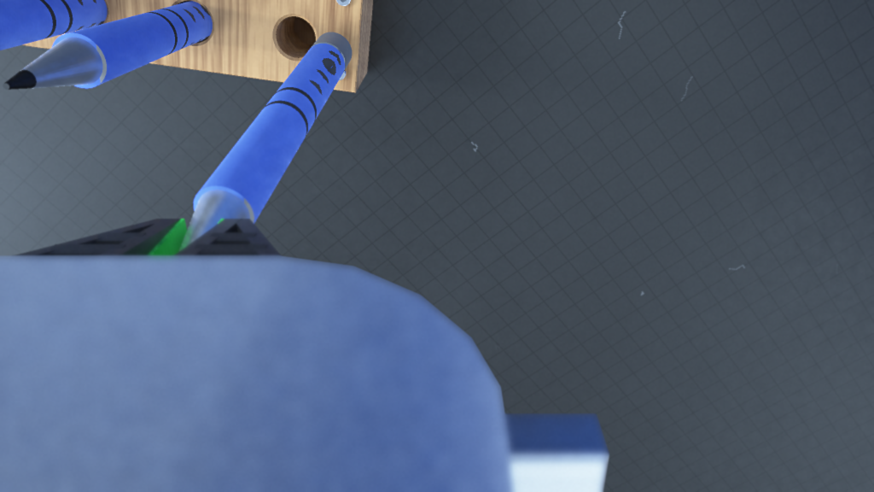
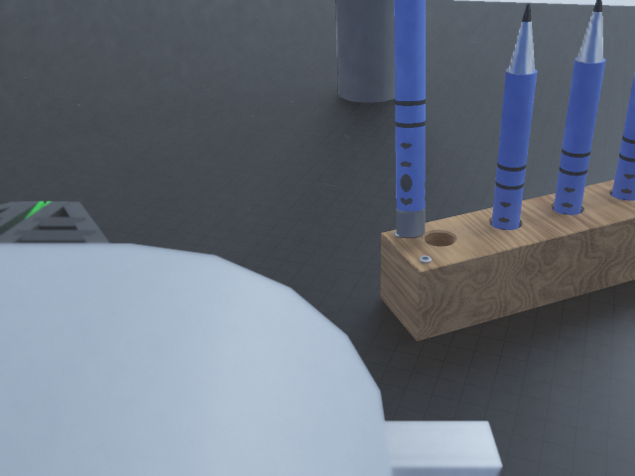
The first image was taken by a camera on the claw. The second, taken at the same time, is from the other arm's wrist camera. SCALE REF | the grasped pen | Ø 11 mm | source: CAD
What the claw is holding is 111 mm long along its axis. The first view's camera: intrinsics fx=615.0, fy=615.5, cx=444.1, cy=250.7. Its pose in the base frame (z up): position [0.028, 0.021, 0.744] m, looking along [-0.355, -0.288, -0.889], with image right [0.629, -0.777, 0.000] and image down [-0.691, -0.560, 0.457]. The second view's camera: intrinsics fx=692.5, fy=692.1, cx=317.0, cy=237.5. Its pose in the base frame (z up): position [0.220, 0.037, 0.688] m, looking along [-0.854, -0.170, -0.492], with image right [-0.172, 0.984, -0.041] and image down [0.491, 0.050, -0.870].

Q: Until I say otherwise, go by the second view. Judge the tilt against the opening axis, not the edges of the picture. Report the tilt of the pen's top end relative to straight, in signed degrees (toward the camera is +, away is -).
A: -10°
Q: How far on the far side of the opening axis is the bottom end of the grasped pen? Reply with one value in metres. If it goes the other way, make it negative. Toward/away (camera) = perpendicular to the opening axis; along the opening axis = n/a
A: -0.0051
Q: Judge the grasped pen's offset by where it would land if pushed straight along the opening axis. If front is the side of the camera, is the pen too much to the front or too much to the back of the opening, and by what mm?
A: Too much to the front, 5.1 mm.
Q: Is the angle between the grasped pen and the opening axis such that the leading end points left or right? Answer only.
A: right
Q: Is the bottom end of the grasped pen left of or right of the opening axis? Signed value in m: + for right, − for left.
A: -0.0112
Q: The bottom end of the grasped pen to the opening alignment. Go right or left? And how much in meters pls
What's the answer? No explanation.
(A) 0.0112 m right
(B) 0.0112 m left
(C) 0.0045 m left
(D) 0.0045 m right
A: A
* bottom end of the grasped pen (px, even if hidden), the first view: (334, 49)
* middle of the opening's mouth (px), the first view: (295, 37)
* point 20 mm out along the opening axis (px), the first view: (279, 48)
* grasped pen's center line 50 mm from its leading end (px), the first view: (285, 122)
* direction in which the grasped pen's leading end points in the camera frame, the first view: [0.08, -0.59, 0.80]
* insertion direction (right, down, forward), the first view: [0.00, -0.46, 0.89]
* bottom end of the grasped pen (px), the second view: (410, 234)
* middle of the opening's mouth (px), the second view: (439, 237)
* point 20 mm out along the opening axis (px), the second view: (442, 192)
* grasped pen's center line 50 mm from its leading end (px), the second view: (410, 104)
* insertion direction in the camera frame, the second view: [0.04, 0.87, 0.49]
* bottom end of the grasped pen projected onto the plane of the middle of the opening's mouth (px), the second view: (410, 243)
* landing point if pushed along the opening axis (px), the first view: (336, 47)
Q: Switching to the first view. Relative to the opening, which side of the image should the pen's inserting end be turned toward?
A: Left
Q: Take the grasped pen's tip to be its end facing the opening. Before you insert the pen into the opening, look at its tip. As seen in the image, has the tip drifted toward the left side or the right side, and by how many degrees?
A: The right side, 5 degrees
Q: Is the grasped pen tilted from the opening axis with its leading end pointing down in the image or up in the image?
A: up
